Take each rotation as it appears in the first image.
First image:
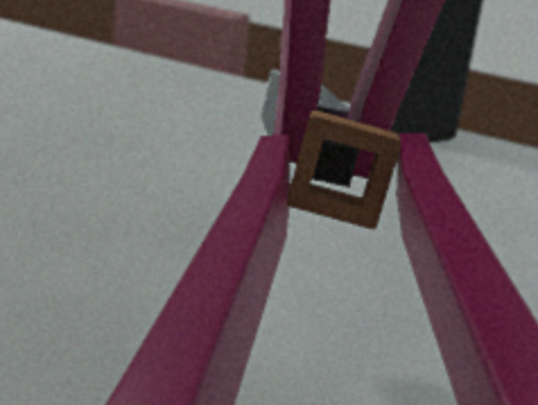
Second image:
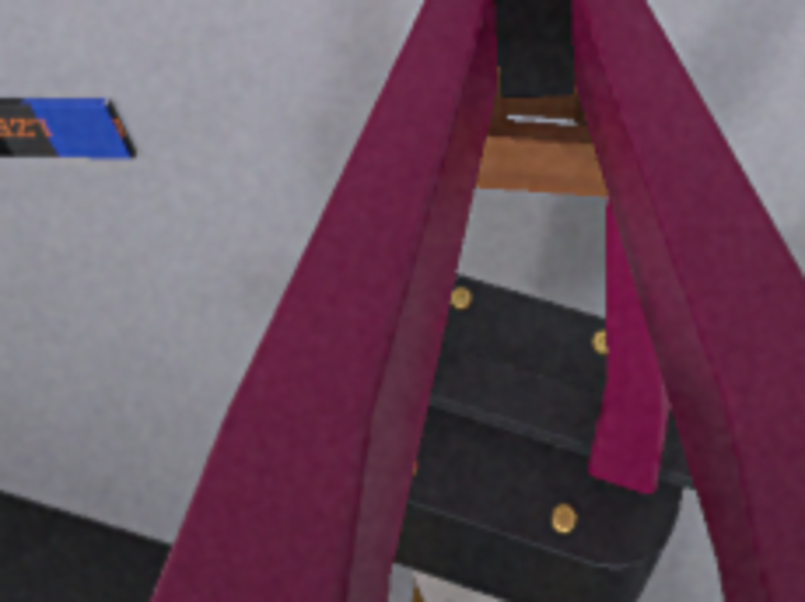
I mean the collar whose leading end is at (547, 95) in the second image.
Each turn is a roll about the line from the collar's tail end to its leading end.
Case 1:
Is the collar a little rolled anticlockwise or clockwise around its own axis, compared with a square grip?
Clockwise
